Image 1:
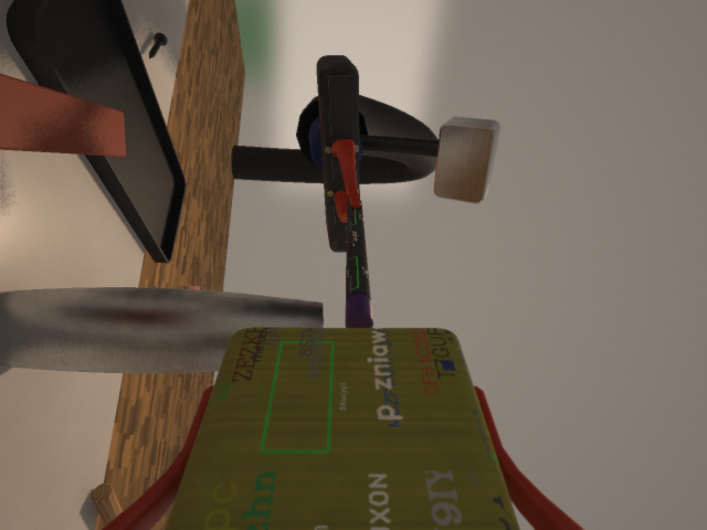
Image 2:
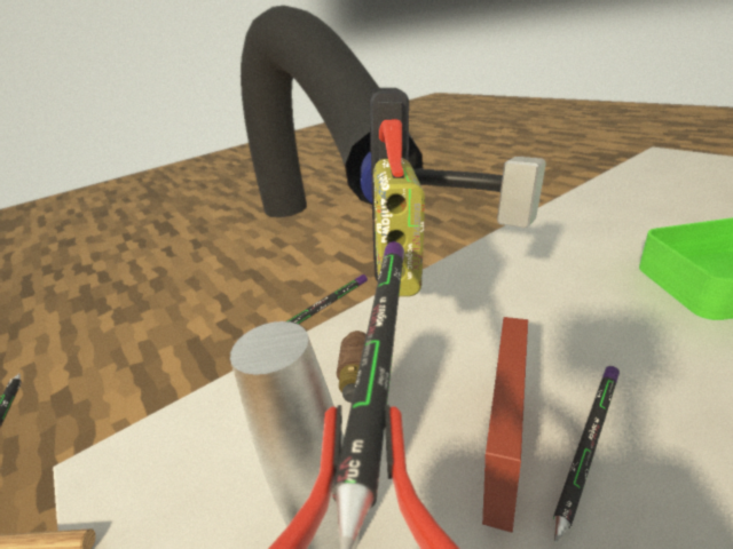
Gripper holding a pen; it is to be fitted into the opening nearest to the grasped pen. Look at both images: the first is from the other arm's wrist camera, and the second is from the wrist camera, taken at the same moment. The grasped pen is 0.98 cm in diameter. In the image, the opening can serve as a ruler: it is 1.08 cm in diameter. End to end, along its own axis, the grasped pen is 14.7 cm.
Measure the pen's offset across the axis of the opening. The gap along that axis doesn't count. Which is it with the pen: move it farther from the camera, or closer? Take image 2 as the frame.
Move it farther from the camera, 1.7 mm.

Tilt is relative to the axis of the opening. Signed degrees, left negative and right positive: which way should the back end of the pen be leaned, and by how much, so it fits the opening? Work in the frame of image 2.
+7°

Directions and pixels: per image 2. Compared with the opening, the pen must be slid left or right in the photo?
Right

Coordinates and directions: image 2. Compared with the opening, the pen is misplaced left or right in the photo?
Left

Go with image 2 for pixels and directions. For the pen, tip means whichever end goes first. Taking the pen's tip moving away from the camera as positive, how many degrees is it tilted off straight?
2°

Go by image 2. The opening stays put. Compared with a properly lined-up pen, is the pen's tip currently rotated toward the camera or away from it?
The tip is rotated 2° away from the camera.
